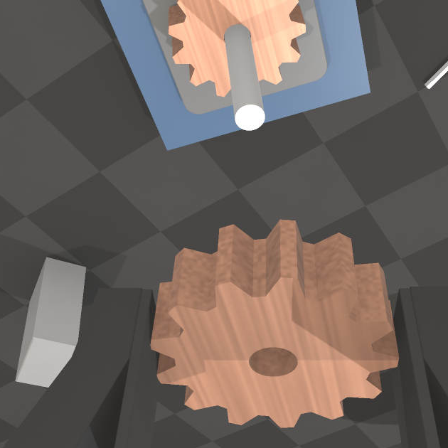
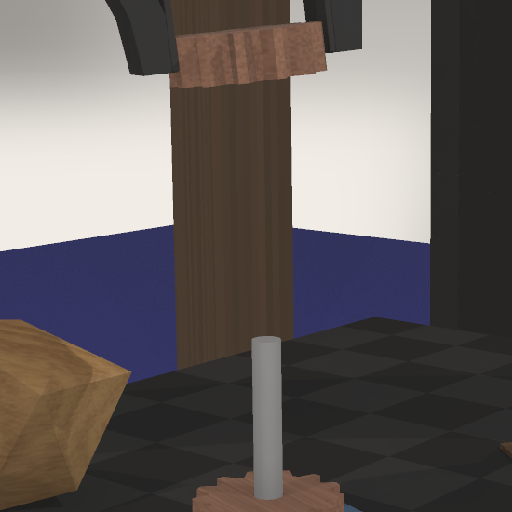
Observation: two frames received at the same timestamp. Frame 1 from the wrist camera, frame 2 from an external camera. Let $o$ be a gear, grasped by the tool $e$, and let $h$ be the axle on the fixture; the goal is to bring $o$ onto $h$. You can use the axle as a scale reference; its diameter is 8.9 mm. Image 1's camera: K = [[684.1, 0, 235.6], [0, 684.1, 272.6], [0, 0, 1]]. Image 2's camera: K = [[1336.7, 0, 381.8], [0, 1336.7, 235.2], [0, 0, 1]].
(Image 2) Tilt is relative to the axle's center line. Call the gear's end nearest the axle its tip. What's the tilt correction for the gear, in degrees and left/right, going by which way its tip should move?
5.9° left
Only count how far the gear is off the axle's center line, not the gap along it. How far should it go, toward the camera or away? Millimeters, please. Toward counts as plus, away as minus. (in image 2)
+6.0 mm
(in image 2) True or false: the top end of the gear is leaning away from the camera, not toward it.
False
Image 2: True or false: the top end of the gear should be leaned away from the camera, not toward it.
True
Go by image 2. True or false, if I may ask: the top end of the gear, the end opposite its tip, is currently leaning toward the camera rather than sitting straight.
True
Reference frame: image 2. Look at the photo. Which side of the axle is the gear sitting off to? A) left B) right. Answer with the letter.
A
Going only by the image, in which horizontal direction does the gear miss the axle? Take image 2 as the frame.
Leftward
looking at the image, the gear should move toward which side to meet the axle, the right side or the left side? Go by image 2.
the right side
